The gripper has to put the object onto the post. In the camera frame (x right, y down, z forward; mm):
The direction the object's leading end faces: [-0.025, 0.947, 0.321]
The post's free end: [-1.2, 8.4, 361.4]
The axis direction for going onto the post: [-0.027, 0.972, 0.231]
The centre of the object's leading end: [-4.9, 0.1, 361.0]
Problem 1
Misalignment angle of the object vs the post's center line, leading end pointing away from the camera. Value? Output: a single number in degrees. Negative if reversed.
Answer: +5.4
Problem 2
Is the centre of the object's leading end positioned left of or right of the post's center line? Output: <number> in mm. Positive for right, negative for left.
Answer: -3.9
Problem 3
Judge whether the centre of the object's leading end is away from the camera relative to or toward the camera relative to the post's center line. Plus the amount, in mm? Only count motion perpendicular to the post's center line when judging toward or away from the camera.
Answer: Away, 1.5 mm
